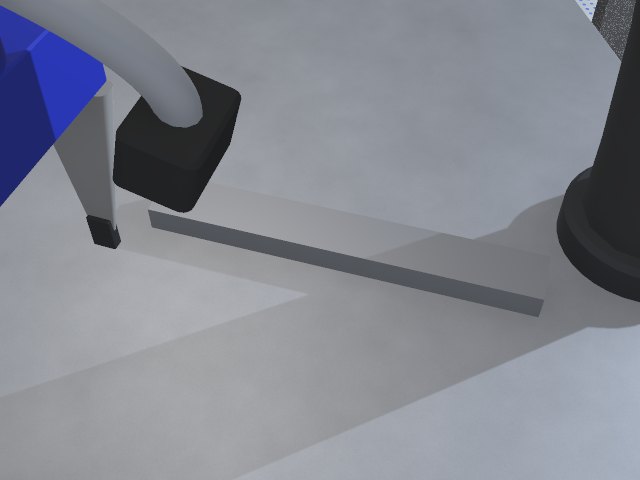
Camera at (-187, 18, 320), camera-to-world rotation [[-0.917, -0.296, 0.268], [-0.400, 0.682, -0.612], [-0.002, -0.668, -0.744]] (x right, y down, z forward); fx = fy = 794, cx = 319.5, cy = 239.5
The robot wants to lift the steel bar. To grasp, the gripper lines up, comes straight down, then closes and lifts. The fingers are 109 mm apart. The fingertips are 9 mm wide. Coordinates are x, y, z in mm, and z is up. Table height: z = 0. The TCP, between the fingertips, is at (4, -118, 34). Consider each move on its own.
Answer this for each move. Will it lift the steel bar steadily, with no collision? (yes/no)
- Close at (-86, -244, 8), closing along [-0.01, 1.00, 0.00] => yes
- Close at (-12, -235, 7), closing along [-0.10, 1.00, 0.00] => no
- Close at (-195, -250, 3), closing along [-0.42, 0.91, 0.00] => no
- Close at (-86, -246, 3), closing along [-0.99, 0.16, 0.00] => no
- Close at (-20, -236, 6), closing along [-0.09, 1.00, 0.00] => no
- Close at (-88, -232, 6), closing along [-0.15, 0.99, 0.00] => yes
